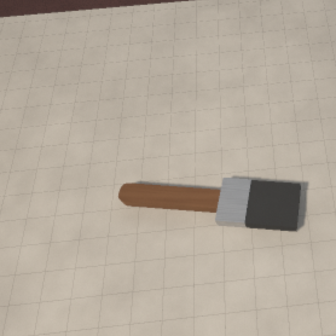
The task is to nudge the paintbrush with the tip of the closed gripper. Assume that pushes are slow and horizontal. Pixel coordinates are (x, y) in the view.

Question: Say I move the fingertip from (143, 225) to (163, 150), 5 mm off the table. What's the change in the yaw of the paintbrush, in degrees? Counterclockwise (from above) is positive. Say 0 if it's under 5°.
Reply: -36
